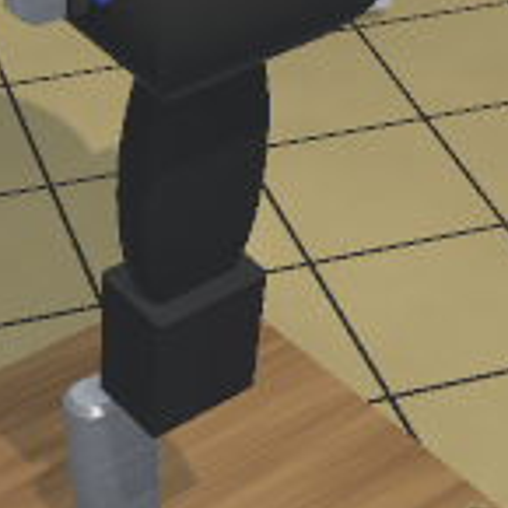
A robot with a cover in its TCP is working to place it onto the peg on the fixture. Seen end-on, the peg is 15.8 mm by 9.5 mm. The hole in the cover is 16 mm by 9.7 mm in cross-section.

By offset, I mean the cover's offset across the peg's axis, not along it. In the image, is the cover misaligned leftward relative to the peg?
No
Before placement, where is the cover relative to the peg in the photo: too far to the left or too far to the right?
It's too far to the right.
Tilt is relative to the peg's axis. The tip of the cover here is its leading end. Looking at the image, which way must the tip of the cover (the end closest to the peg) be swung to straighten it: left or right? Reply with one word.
right
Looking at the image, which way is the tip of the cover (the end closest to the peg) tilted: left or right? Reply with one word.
left
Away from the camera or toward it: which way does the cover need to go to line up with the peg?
away
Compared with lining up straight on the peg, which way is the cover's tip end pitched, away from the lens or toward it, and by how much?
Away from the lens, 5°
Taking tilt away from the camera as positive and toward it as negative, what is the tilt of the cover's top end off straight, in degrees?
-5°
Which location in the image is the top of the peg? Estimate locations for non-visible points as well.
(107, 384)
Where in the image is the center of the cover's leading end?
(177, 386)
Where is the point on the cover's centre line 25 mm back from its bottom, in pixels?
(185, 266)
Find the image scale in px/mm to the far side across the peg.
4.0
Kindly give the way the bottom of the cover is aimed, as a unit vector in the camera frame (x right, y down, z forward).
[-0.10, 0.64, 0.76]
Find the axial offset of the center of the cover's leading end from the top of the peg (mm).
3.9
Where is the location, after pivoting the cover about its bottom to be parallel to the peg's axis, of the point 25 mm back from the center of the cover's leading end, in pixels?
(171, 257)
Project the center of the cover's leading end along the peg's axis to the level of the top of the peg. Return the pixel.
(178, 404)
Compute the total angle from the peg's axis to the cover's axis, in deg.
7
